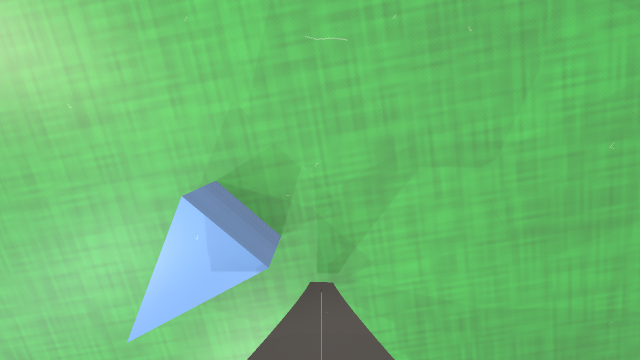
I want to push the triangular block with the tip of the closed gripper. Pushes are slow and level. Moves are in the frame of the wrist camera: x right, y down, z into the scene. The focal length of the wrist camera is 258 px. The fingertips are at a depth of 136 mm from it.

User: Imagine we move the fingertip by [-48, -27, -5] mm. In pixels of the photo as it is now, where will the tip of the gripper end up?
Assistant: [227, 242]

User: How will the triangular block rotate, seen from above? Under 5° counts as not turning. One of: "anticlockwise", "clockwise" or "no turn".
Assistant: anticlockwise

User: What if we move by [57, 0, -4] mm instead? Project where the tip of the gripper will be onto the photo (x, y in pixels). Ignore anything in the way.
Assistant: [432, 294]
